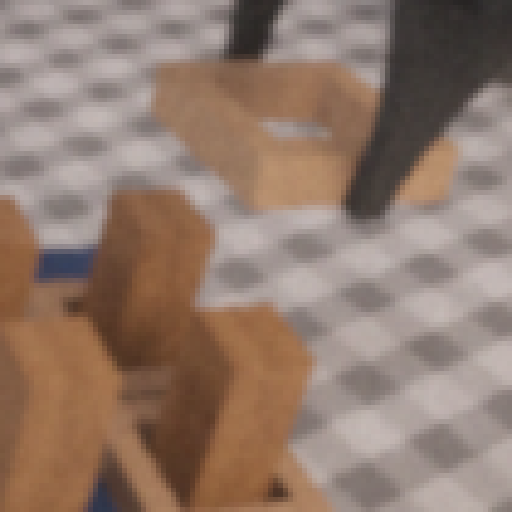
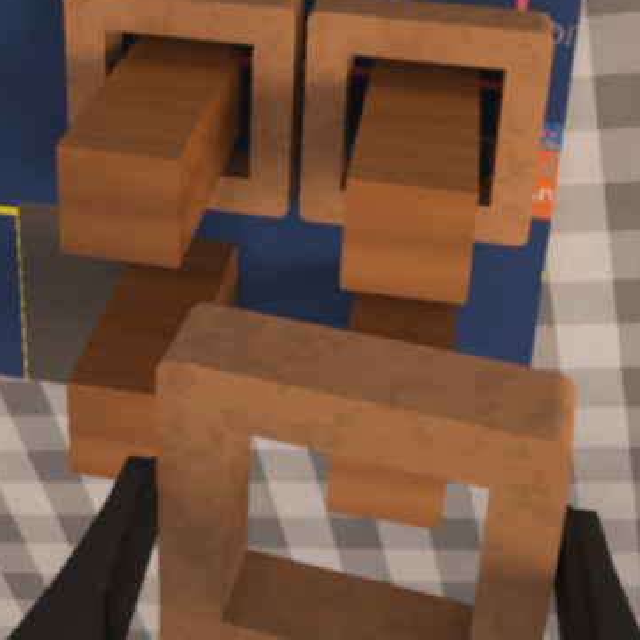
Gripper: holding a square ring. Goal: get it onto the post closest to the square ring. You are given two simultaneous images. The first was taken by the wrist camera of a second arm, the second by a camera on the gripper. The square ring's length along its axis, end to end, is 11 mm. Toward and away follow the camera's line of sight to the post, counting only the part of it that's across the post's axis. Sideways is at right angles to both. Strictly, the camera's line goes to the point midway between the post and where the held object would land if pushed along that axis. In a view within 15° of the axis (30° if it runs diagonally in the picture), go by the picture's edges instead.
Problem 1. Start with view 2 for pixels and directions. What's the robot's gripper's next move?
Swing the square ring's tail end 6° right, pivoting on its leading end. Shift the square ring 4.9 mm toward the camera. Then slide it straight on.
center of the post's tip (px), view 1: [254, 334]
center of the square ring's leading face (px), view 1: [291, 153]
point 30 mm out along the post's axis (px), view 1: [295, 217]
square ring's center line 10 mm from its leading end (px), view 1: [302, 106]
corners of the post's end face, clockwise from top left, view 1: [193, 308], [271, 302], [317, 361], [236, 368]
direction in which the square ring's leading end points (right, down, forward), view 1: [-0.13, 0.91, 0.39]
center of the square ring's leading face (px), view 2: [365, 486]
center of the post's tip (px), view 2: [407, 242]
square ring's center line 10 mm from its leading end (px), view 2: [346, 555]
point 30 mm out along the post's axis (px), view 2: [391, 373]
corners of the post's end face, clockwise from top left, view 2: [346, 178], [478, 193], [466, 304], [339, 288]
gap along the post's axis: 44.4 mm
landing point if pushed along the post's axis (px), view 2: [394, 268]
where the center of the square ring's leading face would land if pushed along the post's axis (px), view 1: [231, 330]
